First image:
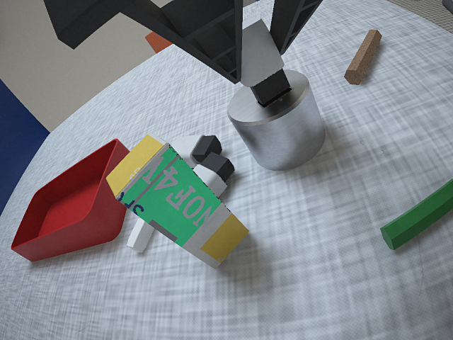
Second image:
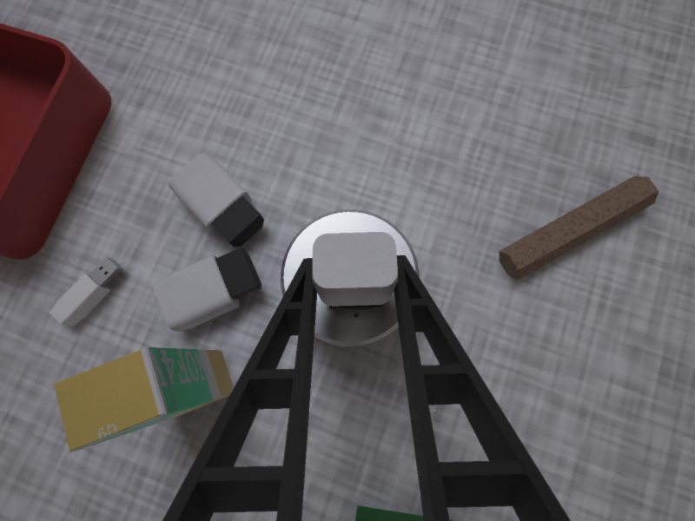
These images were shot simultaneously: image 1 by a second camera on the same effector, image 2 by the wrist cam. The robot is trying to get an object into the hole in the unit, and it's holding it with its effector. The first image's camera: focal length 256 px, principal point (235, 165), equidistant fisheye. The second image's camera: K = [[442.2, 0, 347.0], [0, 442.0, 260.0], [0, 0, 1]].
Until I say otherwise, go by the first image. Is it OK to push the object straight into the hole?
Not yet. Swing the object's back end 2.5° nearer to the camera, pivoting on its tip. Then slide it straight in.
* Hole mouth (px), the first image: (272, 94)
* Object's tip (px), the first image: (271, 92)
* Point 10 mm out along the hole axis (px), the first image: (266, 80)
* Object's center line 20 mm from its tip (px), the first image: (257, 63)
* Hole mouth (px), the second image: (355, 289)
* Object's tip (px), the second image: (355, 288)
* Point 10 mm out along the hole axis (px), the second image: (355, 285)
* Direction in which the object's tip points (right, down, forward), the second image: [0.02, 0.26, 0.97]
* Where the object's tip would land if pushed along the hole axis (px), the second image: (355, 289)
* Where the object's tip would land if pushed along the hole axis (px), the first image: (272, 94)
